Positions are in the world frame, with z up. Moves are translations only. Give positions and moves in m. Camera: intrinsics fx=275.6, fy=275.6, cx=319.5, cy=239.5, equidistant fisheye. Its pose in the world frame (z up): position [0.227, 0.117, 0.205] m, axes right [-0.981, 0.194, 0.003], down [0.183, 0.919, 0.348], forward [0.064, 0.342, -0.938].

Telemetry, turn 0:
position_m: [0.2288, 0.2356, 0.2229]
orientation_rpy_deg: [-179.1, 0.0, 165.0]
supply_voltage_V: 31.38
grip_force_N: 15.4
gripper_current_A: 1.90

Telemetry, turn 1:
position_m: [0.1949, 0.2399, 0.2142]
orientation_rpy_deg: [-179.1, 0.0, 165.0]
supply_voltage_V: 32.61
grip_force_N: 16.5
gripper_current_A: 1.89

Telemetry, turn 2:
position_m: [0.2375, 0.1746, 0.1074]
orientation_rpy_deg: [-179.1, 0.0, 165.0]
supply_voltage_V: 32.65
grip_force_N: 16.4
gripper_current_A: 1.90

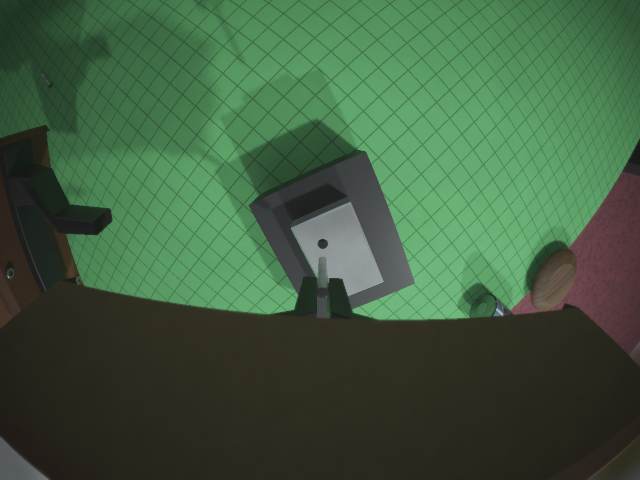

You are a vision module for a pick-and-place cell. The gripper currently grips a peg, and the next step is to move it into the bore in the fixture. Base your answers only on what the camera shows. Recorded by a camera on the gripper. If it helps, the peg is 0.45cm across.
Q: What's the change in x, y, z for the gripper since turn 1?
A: [0.0426, -0.0653, -0.1068]
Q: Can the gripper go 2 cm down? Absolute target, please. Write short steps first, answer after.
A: Now at [0.2375, 0.1746, 0.1074]
Move by [0.0000, 0.0000, -0.0200]
x: 0.2375 + 0.0000 = 0.2375
y: 0.1746 + 0.0000 = 0.1746
z: 0.1074 - 0.0200 = 0.0874
Answer: [0.2375, 0.1746, 0.0874]
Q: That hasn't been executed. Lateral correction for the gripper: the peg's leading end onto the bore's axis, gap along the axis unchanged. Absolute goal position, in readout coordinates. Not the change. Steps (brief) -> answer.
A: Now at [0.2375, 0.1746, 0.1074]
Move by [-0.0004, -0.0006, 0.0000]
x: 0.2375 - 0.0004 = 0.2371
y: 0.1746 - 0.0006 = 0.1740
z: 0.1074 + 0.0000 = 0.1074
Answer: [0.2371, 0.1740, 0.1074]
